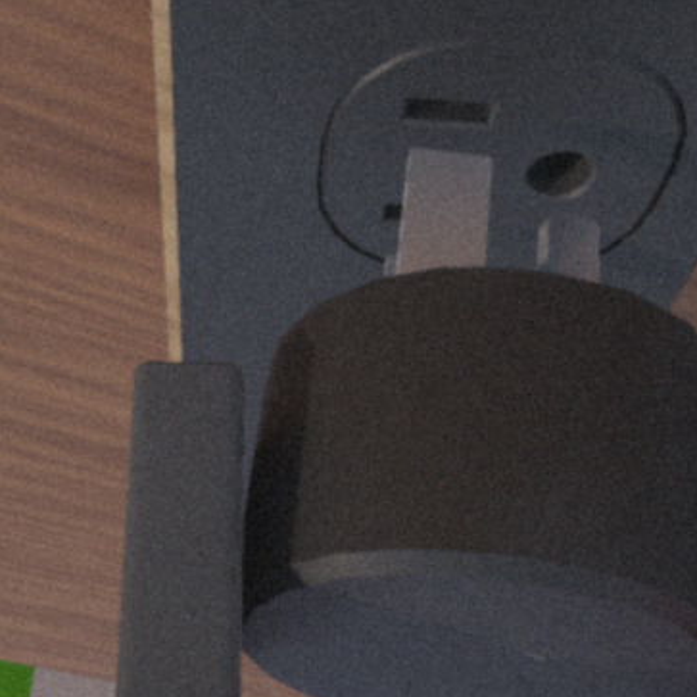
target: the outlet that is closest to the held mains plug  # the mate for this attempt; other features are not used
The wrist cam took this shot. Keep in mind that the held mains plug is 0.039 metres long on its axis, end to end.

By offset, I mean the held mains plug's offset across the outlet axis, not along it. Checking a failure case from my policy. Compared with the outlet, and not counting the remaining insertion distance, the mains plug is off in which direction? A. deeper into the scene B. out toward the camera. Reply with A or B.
B
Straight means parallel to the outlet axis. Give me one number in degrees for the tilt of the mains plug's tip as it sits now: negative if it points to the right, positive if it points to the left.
-4°
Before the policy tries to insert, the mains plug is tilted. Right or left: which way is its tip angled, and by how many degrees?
Right, 4 degrees
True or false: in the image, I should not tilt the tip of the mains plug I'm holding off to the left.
False
